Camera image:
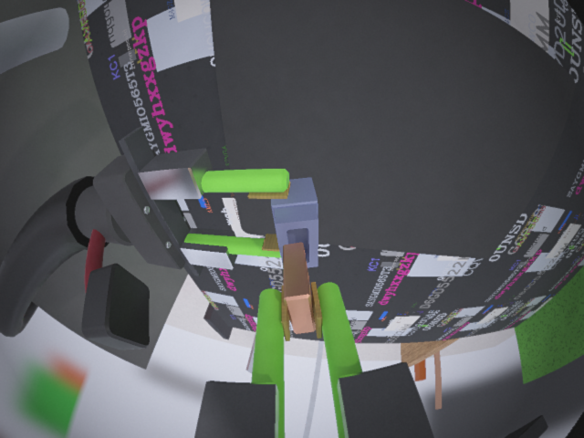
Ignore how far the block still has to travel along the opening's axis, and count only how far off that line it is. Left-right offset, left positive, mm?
2.0 mm

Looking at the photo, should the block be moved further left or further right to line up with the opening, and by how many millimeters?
Further right, 2.0 mm

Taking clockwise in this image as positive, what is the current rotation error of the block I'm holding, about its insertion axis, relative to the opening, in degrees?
-4°

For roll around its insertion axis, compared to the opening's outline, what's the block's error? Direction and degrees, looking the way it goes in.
Counterclockwise 4°

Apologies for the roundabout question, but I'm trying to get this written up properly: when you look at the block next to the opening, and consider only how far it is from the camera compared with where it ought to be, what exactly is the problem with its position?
It's too far from the camera

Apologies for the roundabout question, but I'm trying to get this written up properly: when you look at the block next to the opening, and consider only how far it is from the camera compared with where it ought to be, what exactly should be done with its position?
Move it closer to the camera

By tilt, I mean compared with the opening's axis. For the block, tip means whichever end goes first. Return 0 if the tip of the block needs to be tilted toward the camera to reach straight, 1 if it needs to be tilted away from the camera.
0

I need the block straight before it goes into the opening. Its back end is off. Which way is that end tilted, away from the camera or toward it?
Toward the camera.

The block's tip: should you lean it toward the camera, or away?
toward

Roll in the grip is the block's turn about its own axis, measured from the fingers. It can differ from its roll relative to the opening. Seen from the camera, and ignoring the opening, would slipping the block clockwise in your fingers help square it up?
Yes

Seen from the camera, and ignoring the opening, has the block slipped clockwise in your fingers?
No
